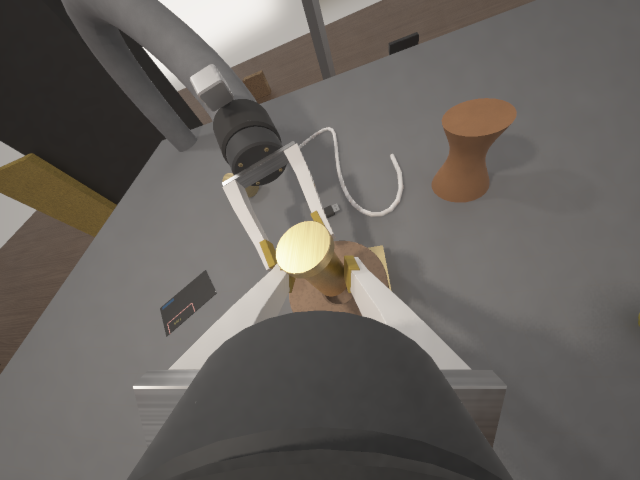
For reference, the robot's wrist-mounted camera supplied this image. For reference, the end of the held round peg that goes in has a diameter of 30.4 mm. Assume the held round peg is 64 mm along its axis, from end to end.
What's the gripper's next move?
Swing the held round peg's top 4° right, pivoting on its tip. Move the held round peg 0.12 cm up in the image. Then push it straight in.
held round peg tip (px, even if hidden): (333, 280)
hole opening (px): (338, 287)
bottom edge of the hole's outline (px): (339, 303)
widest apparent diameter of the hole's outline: 33 px
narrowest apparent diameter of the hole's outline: 30 px
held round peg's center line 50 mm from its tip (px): (310, 254)
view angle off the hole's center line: 25°
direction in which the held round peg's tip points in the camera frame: [0.38, 0.50, 0.78]
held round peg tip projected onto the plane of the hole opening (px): (339, 288)
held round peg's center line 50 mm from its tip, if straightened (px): (314, 253)
